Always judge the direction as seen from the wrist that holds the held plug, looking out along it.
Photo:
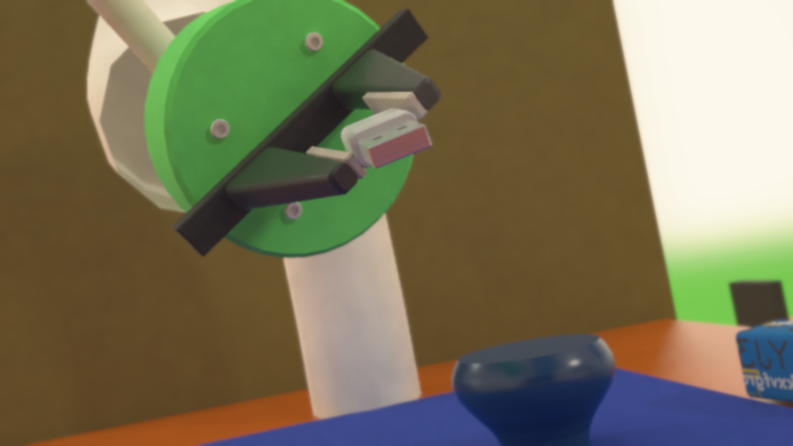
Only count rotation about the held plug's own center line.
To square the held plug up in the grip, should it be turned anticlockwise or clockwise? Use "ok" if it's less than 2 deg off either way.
Clockwise
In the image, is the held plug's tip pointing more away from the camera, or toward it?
Toward
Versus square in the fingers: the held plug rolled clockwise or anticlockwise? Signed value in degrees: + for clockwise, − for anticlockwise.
-20
